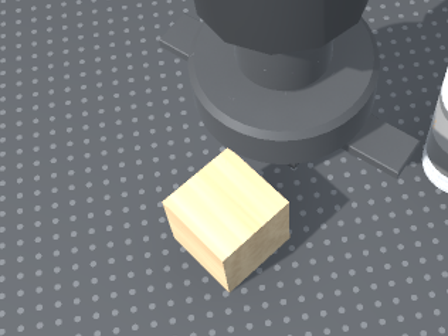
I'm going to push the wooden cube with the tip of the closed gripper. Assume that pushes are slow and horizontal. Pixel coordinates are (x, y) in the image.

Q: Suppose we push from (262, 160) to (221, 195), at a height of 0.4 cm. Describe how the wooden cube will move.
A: It slides, and turns counterclockwise by about 25° (seen from above).
